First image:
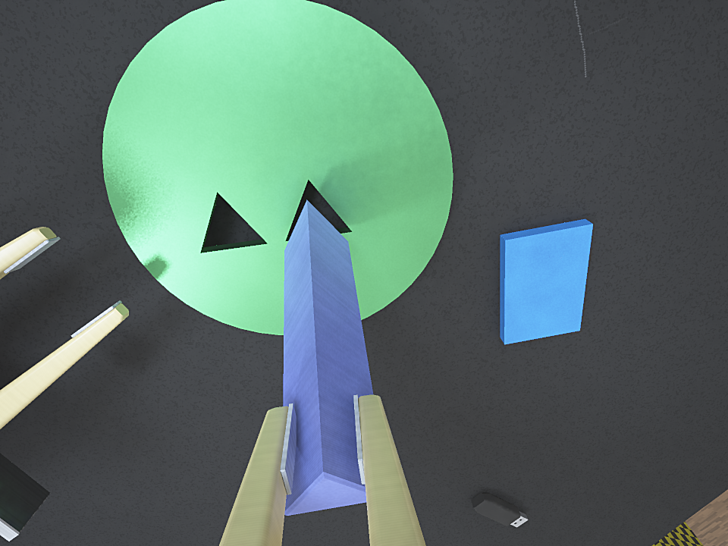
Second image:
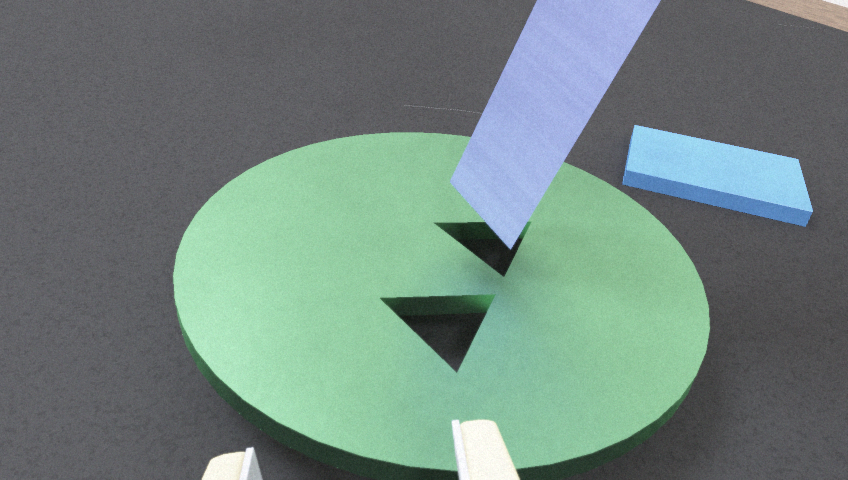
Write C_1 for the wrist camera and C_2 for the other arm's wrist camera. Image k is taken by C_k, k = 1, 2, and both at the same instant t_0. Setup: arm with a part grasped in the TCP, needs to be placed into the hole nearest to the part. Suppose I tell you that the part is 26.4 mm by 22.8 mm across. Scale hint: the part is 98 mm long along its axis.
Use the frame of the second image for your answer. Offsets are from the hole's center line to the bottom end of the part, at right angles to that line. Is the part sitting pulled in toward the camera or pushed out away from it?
Pulled in toward the camera, 1.1 mm.

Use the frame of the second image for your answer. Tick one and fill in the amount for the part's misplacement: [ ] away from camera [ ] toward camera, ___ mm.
Toward camera, 1.1 mm

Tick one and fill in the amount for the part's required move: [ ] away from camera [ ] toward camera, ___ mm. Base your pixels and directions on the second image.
Away from camera, 1.1 mm

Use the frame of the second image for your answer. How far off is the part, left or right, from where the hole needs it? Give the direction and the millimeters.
1.0 mm right

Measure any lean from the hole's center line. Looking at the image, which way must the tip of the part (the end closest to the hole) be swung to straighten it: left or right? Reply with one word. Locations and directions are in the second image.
right

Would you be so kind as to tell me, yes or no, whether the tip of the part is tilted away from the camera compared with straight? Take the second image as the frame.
Yes

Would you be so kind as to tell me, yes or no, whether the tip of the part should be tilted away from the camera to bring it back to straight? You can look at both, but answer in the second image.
No
